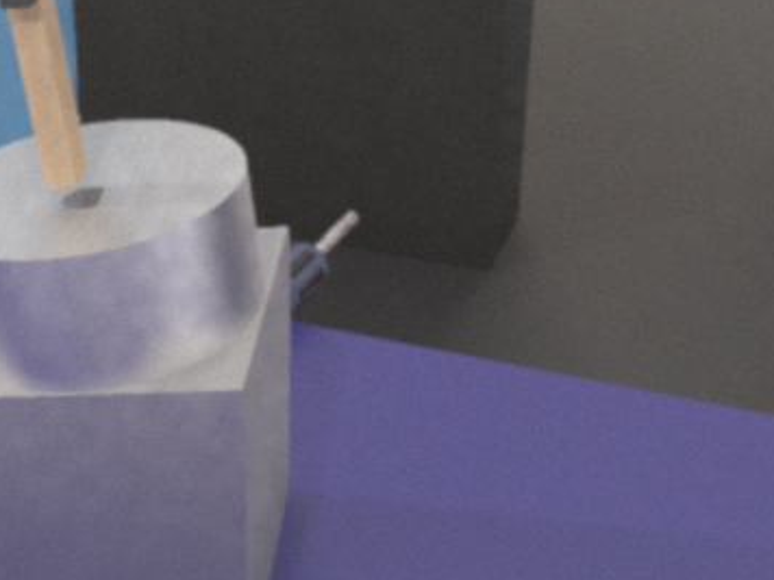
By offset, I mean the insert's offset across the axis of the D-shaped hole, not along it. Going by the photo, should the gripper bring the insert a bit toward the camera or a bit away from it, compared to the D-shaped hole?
A bit toward the camera, 4.5 mm.
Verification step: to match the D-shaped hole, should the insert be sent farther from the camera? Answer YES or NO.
NO
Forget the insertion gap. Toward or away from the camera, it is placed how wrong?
Too far away from the camera
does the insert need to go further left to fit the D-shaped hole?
no
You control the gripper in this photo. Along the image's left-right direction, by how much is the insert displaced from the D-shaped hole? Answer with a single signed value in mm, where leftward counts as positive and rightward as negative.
+4.8 mm
